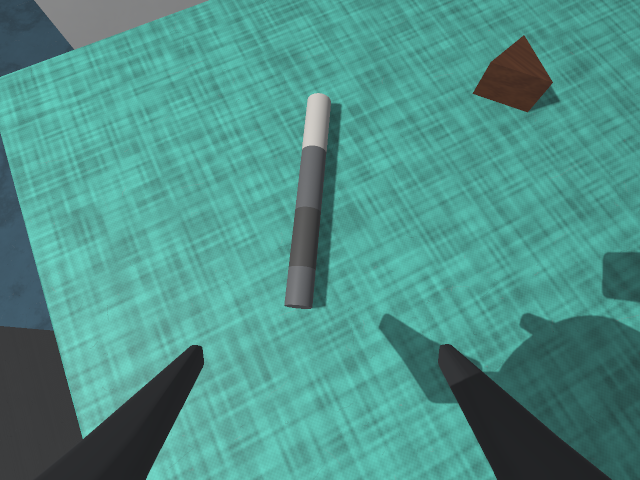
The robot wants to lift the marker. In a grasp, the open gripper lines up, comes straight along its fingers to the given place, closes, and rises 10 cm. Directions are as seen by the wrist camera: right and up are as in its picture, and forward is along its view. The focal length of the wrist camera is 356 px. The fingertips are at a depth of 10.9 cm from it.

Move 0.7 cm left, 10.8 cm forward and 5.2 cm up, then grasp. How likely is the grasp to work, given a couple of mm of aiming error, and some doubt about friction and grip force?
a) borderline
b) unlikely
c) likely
a

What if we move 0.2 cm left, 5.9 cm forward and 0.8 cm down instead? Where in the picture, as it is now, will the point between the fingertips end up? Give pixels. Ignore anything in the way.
[316, 332]

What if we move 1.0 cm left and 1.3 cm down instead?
[287, 395]

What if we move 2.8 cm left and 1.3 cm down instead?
[230, 397]

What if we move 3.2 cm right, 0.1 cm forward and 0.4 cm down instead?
[423, 366]

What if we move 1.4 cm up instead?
[320, 310]

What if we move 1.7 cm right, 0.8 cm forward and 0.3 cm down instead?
[373, 356]
